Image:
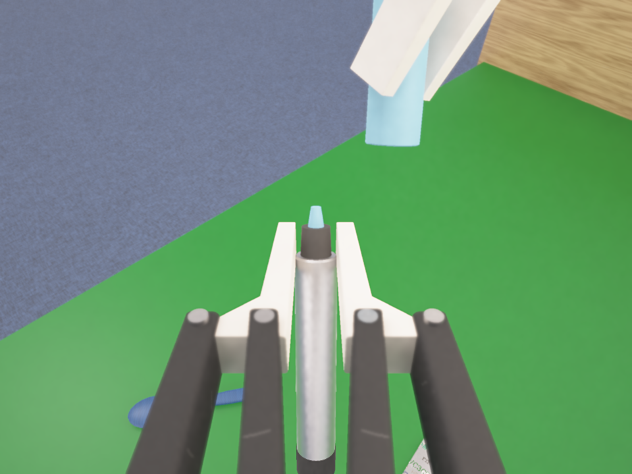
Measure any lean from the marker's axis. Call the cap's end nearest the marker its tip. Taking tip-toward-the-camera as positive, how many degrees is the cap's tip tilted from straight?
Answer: -3 degrees
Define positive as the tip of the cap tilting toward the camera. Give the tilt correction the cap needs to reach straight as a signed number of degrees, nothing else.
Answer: 3
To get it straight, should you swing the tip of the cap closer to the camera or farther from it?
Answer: closer
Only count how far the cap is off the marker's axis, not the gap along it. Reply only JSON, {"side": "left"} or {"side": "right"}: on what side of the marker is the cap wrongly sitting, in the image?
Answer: {"side": "right"}
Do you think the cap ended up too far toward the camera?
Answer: Yes
